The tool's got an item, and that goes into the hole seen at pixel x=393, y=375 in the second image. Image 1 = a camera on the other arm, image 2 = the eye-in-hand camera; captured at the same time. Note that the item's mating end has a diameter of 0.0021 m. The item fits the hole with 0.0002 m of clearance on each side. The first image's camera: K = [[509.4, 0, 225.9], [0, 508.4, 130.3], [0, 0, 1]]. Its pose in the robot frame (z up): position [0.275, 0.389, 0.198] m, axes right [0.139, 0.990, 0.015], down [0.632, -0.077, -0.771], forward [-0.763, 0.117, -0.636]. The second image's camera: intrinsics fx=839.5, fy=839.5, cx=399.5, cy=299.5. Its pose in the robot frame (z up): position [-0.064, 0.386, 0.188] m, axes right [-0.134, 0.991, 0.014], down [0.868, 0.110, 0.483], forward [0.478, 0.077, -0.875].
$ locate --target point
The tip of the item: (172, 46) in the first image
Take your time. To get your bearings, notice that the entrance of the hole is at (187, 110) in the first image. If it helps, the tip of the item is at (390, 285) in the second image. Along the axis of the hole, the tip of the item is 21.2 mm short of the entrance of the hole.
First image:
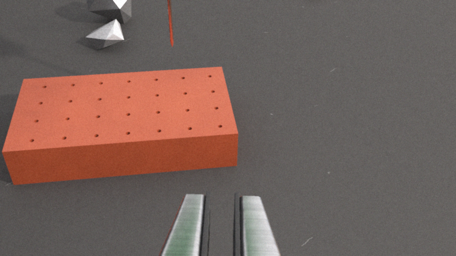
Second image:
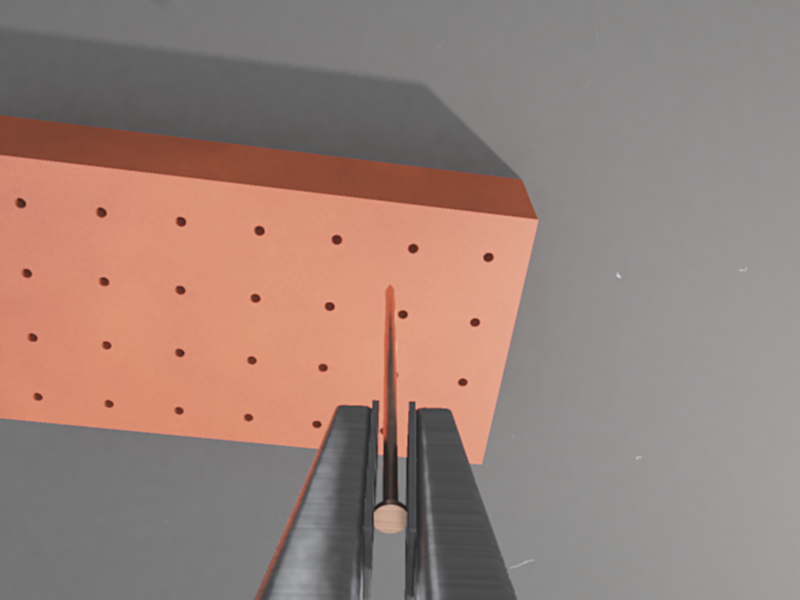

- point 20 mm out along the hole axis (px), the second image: (394, 427)
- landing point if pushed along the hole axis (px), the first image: (174, 77)
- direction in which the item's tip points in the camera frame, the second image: [-0.01, -0.46, 0.89]
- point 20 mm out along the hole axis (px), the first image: (186, 80)
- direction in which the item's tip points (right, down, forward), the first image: [0.00, 0.79, 0.62]

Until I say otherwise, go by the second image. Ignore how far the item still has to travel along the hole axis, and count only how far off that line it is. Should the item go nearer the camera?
No

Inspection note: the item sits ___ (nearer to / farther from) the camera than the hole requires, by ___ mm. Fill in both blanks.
Nearer to, 35.1 mm
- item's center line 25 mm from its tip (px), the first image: (169, 7)

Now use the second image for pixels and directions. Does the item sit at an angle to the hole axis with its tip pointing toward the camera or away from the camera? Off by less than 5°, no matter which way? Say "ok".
ok
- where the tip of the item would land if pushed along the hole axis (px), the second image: (389, 238)
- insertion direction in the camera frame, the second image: [-0.01, -0.48, 0.88]

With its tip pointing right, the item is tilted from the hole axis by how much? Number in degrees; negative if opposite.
0

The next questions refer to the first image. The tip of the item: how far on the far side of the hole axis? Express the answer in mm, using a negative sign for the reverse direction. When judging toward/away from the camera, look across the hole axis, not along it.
34.5

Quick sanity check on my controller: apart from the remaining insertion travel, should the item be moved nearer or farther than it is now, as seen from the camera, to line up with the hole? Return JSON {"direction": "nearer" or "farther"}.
{"direction": "nearer"}
